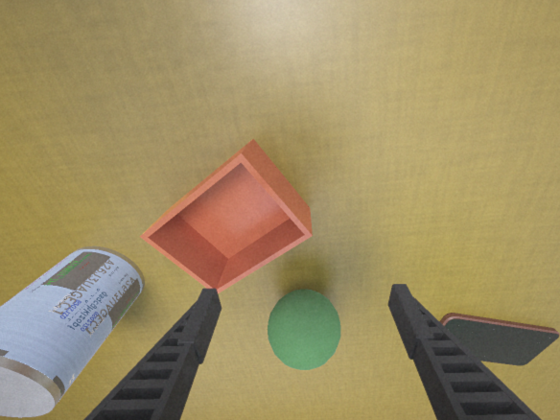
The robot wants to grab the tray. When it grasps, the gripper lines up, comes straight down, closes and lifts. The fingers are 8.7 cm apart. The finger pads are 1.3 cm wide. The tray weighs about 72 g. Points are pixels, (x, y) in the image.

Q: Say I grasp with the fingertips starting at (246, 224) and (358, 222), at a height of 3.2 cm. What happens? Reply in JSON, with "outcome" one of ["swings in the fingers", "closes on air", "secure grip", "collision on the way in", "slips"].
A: {"outcome": "secure grip"}
